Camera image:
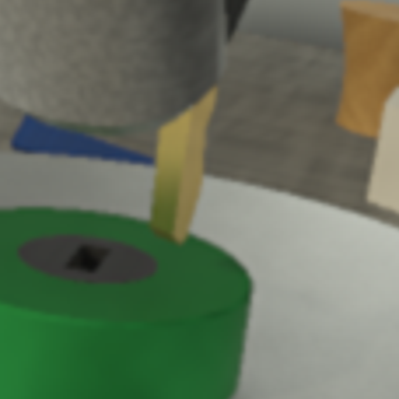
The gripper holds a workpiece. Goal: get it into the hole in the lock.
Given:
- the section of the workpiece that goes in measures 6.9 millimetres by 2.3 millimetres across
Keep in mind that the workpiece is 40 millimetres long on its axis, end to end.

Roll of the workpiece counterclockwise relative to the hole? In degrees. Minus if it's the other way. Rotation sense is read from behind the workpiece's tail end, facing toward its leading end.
-10.1
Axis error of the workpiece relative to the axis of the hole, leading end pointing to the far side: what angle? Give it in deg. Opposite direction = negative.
23.4
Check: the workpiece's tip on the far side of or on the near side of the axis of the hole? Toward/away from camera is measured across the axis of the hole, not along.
near side
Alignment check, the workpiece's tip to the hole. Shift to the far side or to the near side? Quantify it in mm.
1.7 mm to the far side
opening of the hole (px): (88, 258)
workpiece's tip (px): (172, 233)
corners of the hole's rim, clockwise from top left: (82, 244), (112, 249), (94, 273), (62, 268)
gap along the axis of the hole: 3.8 mm
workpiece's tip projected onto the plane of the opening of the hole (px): (168, 274)
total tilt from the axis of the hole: 23.4°
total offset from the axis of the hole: 7.6 mm
